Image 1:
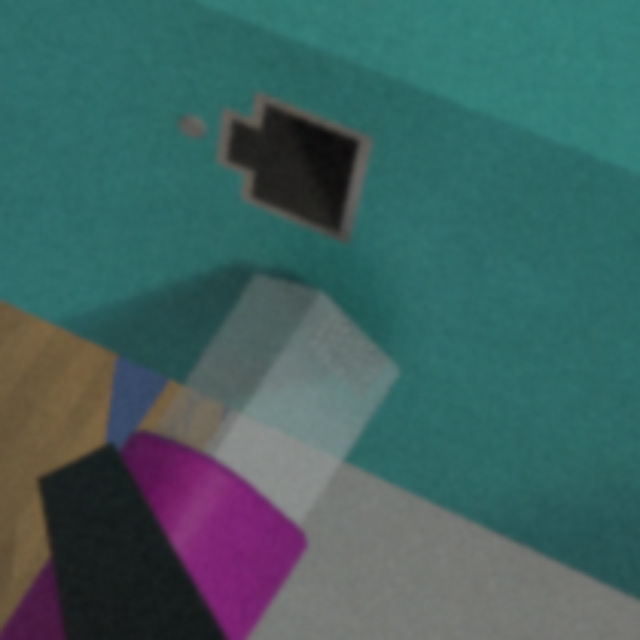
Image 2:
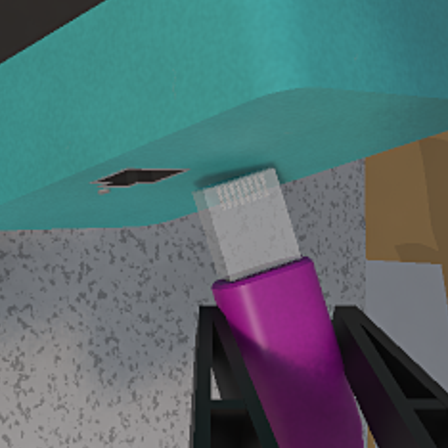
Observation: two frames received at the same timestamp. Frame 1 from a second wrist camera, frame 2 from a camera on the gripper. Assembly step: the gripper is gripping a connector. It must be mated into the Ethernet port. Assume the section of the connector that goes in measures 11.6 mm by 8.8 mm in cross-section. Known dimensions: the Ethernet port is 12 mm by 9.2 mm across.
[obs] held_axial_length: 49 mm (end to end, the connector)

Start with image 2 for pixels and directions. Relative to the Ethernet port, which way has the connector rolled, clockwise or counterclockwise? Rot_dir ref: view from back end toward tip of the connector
counterclockwise

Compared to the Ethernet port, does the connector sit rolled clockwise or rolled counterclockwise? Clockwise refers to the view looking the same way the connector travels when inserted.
counterclockwise

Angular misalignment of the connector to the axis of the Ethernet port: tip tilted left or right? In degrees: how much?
left, 7°

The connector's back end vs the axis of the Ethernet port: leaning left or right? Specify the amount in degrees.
right, 7°

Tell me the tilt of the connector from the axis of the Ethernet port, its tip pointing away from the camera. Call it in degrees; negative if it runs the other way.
-13

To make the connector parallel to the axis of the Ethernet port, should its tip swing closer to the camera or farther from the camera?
farther

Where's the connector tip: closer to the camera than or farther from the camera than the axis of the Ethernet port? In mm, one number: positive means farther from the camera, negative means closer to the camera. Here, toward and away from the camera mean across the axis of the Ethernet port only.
7.9

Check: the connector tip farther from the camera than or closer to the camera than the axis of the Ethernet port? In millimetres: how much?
farther, 7.9 mm

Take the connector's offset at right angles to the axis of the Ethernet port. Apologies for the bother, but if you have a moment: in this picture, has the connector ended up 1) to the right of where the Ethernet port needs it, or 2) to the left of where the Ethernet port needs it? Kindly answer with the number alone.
1

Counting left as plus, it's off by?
-13.5 mm
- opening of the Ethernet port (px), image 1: [303, 169]
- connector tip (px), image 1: [330, 320]
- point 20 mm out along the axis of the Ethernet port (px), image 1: [163, 385]
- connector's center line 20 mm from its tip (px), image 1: [186, 539]
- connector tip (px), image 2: [232, 179]
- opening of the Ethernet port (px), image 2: [140, 176]
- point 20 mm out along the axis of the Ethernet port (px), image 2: [163, 305]
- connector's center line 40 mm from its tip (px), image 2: [305, 419]
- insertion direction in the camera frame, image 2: [-0.15, -0.98, 0.13]
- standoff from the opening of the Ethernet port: 1.6 mm
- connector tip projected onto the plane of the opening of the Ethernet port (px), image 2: [230, 168]
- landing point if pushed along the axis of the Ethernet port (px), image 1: [340, 303]
